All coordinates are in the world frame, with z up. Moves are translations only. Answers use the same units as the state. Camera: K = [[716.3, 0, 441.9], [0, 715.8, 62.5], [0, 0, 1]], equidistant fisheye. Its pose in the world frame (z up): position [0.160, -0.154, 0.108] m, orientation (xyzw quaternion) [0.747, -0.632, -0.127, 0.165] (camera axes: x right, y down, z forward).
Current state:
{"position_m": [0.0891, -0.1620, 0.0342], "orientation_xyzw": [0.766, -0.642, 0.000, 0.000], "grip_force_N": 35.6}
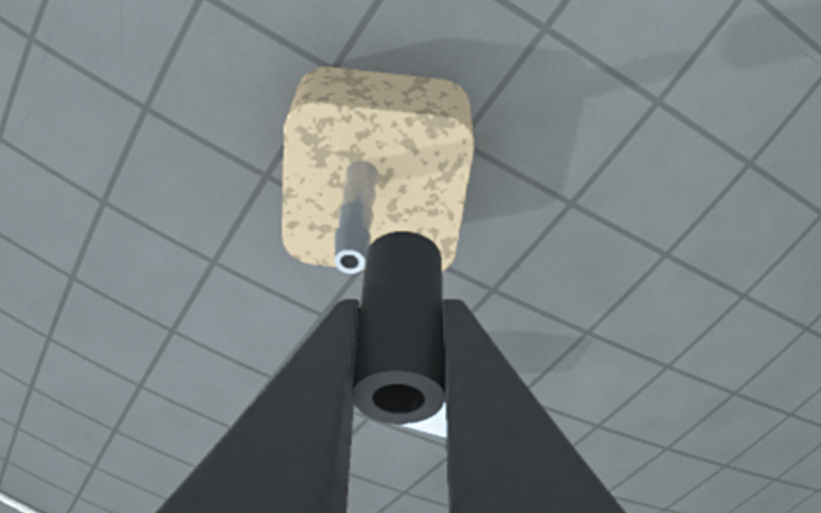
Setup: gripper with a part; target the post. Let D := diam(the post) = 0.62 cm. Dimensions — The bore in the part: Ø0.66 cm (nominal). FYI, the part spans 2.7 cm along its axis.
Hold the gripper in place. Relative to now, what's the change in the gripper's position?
[0.0000, 0.0000, 0.0000]

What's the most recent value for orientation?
[0.766, -0.642, 0.000, 0.000]
